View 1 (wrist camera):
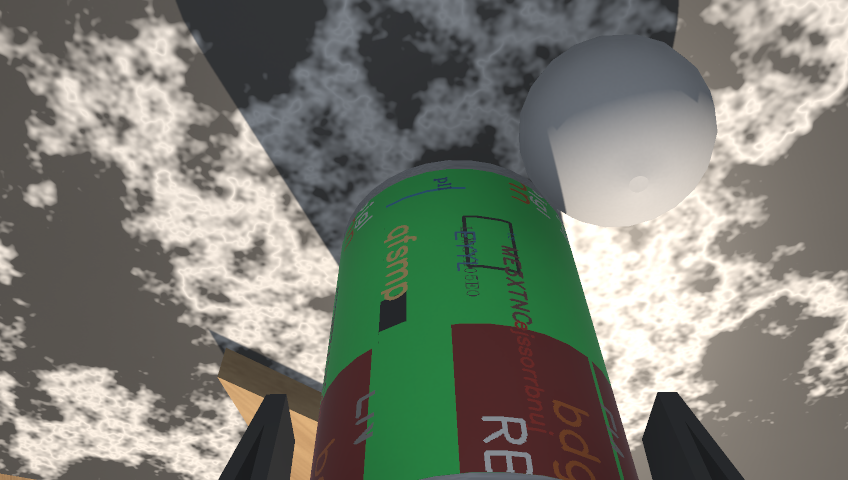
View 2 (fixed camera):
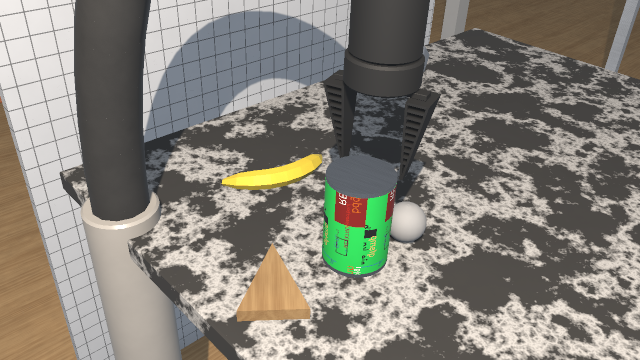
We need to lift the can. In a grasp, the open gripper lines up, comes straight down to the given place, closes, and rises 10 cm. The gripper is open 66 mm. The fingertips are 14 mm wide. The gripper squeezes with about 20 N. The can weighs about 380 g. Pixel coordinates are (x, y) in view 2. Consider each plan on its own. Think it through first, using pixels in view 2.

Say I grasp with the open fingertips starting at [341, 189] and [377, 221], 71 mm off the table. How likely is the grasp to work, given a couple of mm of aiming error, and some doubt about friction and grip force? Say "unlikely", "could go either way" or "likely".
Way in: a finger hits the can at [348, 158].
Answer: unlikely

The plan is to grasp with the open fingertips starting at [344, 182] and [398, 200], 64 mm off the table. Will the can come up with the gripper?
Way in: clear.
The fingers overlap it by 46 mm from their tips.
They meet a corner or a slope.
That's too steep for friction to hold.
Answer: No.
